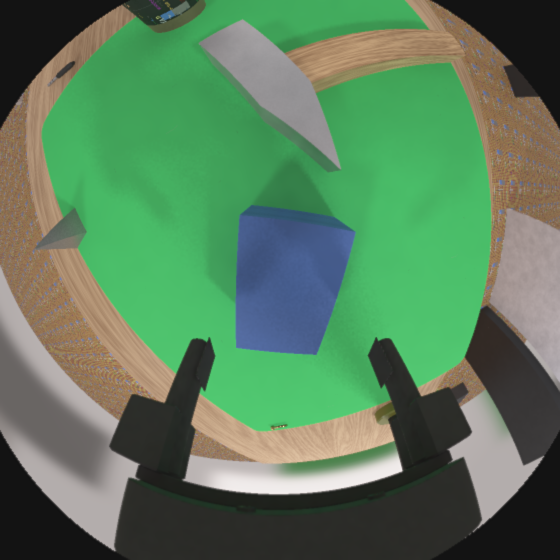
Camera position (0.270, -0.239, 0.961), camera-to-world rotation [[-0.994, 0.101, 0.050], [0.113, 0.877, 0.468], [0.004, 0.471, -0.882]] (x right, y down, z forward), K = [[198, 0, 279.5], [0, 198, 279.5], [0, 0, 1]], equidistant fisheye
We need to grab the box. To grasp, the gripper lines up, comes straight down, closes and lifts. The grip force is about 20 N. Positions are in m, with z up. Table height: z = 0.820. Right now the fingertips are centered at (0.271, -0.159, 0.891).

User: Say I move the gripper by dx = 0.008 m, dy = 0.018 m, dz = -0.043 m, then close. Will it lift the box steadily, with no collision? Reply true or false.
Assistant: true

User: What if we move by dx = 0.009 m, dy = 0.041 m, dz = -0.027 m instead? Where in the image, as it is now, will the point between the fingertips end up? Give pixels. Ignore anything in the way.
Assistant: (285, 360)

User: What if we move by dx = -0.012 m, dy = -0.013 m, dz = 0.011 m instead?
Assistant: (322, 347)
